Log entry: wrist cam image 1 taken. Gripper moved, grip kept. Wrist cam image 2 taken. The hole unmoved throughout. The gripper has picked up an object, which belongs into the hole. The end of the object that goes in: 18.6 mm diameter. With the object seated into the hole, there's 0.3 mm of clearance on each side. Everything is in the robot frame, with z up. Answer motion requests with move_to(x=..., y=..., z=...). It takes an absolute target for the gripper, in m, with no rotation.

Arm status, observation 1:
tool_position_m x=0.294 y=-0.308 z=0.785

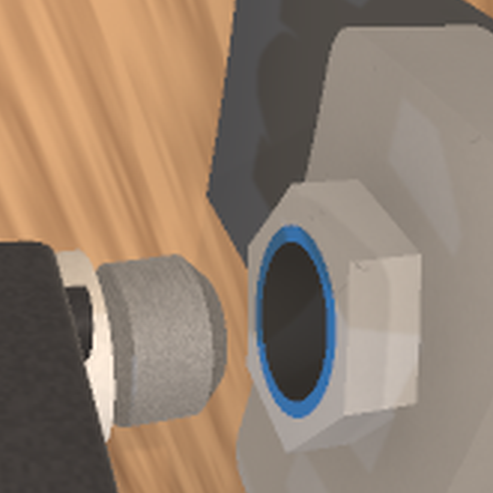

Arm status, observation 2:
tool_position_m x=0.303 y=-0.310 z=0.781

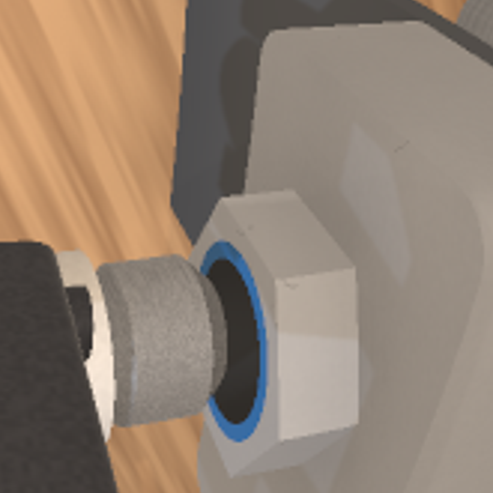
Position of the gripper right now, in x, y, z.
x=0.303 y=-0.310 z=0.781
